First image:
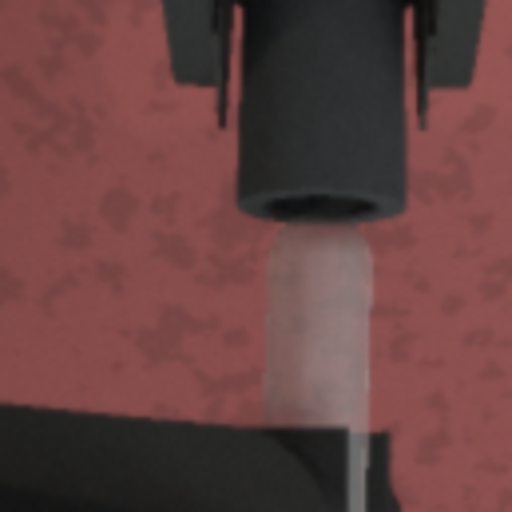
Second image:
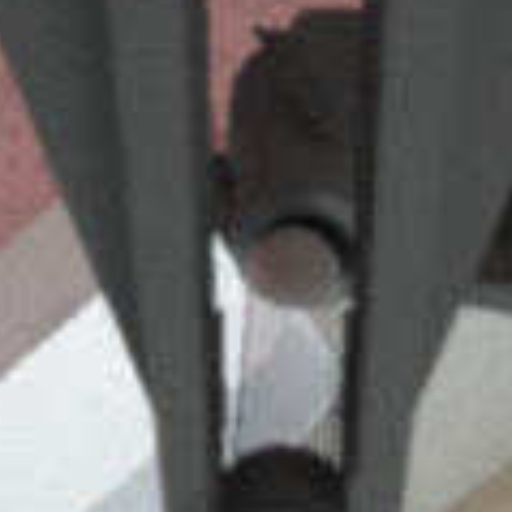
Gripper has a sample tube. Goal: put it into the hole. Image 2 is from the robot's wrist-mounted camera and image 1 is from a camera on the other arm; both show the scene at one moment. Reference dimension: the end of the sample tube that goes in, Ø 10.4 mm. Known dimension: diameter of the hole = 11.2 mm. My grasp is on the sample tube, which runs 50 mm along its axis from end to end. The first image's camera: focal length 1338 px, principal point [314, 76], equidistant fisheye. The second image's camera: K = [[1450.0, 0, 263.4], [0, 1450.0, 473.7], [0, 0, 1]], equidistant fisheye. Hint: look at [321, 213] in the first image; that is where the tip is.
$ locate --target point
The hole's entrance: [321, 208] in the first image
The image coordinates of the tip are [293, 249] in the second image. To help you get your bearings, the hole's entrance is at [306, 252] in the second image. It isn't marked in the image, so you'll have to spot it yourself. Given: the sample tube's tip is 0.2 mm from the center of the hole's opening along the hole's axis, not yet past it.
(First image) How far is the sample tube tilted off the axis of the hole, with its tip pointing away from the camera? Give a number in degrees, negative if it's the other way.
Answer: -2.0
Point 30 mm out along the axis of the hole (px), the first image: [317, 506]
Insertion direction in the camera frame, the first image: [0.01, -0.95, 0.30]
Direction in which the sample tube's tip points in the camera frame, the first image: [0.03, -0.96, 0.27]
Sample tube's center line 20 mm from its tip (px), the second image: [289, 358]
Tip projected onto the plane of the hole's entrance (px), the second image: [293, 249]
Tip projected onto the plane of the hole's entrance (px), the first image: [321, 211]
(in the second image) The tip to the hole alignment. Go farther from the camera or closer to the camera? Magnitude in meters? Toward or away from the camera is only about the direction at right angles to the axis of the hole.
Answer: 0.0006 m farther
